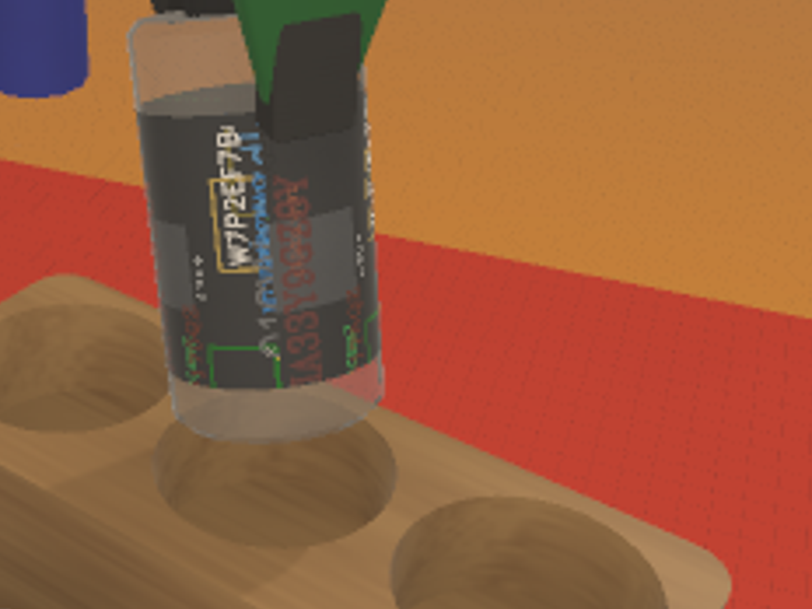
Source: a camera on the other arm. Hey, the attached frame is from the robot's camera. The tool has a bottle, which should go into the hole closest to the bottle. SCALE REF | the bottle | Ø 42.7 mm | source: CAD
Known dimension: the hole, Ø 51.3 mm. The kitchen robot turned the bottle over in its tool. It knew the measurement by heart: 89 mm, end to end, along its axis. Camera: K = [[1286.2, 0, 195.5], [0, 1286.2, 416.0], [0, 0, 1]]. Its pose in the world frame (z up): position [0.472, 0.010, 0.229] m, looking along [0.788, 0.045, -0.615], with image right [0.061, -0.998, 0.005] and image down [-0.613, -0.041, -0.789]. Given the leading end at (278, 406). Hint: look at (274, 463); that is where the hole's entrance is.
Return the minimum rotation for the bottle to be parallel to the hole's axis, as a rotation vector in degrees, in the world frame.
[8, -16, 0]
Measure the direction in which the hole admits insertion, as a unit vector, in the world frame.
[0.00, 0.00, -1.00]
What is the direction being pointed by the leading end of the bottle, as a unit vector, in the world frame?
[-0.28, -0.13, -0.95]
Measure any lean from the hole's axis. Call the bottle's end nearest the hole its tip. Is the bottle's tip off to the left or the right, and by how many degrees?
The right, 7.8°
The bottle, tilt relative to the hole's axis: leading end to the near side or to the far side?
near side
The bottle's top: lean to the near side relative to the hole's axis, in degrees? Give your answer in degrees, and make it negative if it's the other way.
-16.3
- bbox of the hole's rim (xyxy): [152, 390, 396, 548]
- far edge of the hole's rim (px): (278, 390)
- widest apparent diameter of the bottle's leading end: 191 px
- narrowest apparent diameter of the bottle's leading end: 68 px
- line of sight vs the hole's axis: 50.1 deg
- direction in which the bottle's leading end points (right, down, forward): [0.11, 0.93, 0.36]
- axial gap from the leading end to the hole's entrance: 15.1 mm
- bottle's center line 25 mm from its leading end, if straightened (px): (283, 302)
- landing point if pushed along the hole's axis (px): (274, 463)
